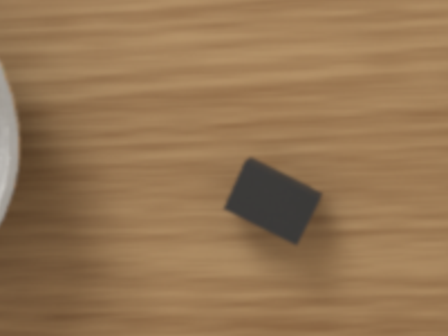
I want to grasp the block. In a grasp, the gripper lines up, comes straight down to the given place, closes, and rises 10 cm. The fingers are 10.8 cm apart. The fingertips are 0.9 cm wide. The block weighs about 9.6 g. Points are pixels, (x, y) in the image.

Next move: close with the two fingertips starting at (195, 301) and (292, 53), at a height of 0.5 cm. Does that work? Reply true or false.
true
